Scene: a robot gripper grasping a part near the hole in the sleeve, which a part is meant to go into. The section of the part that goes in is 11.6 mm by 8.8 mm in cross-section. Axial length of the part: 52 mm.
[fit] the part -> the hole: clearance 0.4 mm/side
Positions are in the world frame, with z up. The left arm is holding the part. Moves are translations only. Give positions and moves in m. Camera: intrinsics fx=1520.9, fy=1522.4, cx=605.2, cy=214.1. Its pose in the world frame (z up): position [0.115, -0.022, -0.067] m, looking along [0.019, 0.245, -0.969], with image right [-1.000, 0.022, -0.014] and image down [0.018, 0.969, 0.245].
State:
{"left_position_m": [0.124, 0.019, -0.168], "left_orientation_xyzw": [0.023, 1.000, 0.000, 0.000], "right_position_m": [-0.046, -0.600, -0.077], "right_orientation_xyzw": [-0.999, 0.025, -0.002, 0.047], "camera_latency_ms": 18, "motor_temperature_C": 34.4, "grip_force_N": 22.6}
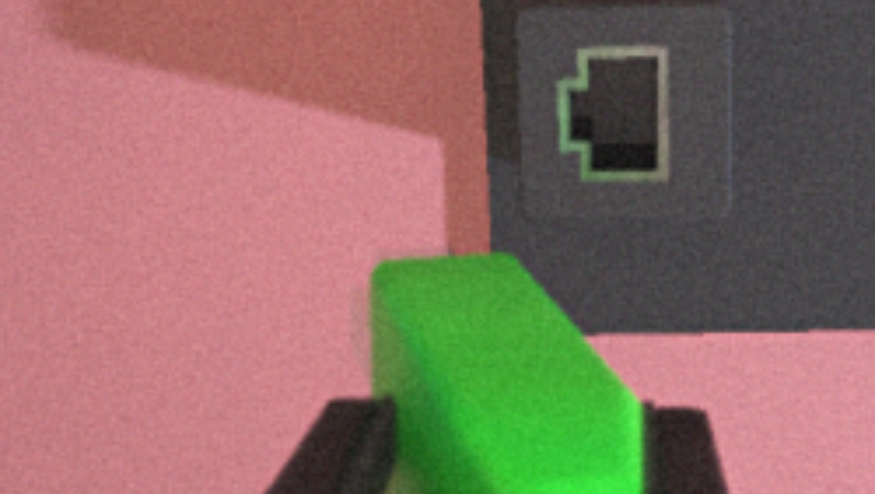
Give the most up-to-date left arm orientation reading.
[0.023, 1.000, 0.000, 0.000]

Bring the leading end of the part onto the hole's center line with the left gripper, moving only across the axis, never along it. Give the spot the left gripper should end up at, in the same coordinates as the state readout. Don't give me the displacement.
[0.105, 0.008, -0.168]
